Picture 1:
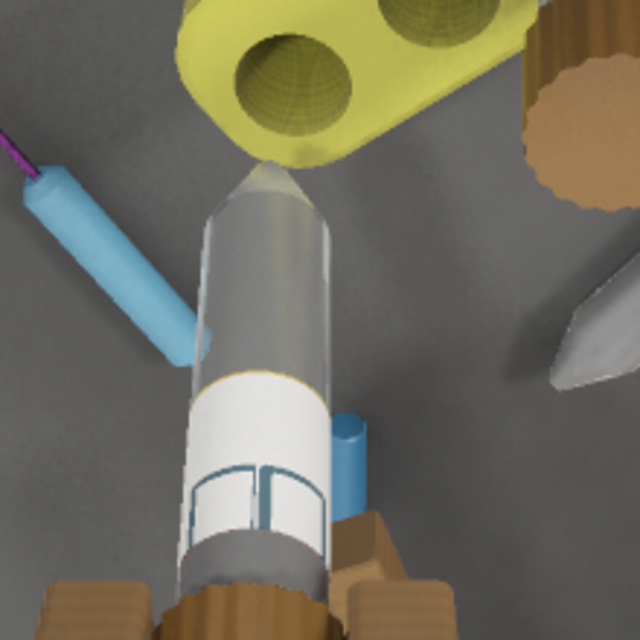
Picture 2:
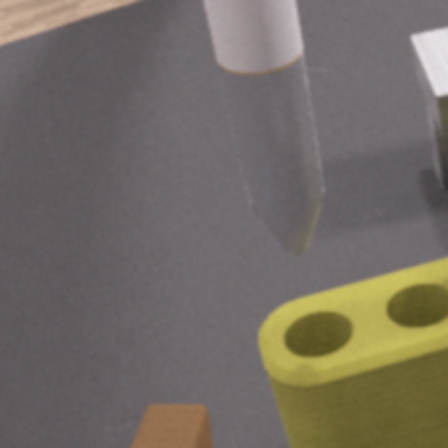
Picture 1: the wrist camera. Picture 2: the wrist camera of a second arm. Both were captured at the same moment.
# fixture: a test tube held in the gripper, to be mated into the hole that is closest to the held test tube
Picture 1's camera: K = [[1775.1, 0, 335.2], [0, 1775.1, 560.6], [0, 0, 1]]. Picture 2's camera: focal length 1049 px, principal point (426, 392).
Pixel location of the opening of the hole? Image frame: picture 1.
(292, 86)
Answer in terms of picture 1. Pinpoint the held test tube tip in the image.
(269, 172)
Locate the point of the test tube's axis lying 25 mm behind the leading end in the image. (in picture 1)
(264, 310)
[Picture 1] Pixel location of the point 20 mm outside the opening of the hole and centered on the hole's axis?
(278, 180)
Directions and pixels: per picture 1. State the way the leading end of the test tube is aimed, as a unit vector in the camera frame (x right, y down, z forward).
[0.00, -0.75, 0.66]
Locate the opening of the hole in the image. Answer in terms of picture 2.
(318, 333)
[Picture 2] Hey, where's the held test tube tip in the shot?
(297, 250)
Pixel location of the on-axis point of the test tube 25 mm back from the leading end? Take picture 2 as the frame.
(276, 142)
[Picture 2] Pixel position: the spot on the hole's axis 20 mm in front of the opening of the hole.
(298, 258)
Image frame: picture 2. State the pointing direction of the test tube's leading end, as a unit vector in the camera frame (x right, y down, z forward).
[0.06, 0.70, 0.72]
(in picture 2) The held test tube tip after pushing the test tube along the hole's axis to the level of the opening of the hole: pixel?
(317, 328)
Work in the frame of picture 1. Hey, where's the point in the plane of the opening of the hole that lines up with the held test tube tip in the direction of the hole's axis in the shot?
(284, 75)
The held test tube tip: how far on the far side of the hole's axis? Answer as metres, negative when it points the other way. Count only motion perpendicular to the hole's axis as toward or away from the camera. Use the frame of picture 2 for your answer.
0.002
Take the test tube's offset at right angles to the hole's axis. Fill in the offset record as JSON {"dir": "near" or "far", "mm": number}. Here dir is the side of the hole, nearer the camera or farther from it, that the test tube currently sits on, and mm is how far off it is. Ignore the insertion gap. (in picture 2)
{"dir": "far", "mm": 2}
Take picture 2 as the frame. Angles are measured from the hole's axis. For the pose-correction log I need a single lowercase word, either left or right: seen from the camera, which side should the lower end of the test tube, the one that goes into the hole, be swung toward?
right
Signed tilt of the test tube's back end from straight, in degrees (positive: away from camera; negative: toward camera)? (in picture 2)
-2.4°
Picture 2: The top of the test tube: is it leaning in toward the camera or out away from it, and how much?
In toward the camera, 2.4 degrees
